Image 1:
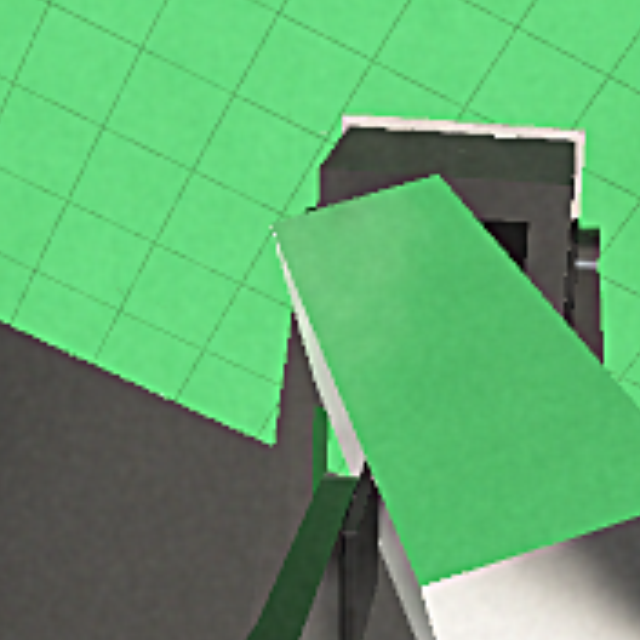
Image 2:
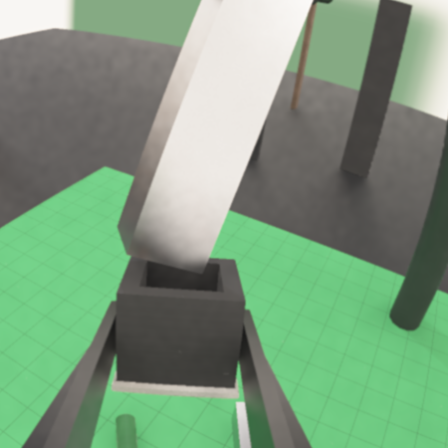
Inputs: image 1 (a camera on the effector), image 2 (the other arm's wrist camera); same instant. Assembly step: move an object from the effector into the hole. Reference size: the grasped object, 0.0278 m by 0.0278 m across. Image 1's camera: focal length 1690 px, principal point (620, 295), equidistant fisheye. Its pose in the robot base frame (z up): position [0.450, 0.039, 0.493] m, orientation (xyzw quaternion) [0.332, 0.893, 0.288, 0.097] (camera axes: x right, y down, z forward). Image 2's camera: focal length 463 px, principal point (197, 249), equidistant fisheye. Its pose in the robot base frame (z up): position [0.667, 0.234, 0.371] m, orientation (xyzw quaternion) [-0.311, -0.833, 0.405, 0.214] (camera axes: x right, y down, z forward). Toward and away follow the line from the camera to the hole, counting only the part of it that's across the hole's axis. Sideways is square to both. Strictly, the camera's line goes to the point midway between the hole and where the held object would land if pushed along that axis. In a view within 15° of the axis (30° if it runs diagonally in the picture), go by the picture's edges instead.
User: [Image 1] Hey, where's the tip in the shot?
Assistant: (375, 279)
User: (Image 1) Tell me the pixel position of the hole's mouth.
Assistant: (438, 298)
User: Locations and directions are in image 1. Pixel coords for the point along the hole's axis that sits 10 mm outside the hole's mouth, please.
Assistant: (432, 317)
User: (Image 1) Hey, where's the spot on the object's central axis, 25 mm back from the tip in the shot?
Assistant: (403, 328)
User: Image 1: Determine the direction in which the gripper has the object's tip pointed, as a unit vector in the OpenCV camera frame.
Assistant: [-0.30, -0.30, 0.91]
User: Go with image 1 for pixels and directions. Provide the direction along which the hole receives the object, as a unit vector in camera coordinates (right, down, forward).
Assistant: [-0.01, -0.30, 0.95]
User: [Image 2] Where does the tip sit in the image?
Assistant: (157, 249)
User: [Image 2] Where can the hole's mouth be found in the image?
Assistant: (182, 274)
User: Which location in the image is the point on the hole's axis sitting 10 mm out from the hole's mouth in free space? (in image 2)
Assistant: (184, 247)
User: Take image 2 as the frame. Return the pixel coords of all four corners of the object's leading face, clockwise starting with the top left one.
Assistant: (116, 226), (182, 244), (202, 274), (126, 254)
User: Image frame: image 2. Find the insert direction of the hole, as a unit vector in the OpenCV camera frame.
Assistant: [-0.07, 0.95, 0.30]
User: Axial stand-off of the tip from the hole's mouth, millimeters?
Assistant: 7.2 mm
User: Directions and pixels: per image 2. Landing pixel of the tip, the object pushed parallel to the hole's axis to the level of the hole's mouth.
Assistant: (156, 267)
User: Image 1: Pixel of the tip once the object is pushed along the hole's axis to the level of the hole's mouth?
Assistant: (381, 266)
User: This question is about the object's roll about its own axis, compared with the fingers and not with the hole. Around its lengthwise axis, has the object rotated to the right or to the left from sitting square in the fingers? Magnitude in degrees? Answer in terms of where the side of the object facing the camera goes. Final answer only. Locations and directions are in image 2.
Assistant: right, 16.5°
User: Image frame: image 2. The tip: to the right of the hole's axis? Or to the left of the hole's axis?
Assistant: left
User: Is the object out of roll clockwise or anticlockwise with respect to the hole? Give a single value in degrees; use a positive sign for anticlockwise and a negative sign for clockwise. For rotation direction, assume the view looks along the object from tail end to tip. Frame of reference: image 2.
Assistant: +16.4
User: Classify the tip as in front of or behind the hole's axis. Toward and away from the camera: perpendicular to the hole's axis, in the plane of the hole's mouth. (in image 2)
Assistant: behind
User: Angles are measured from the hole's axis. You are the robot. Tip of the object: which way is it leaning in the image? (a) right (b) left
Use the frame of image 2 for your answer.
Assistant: b
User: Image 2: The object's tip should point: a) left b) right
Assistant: b
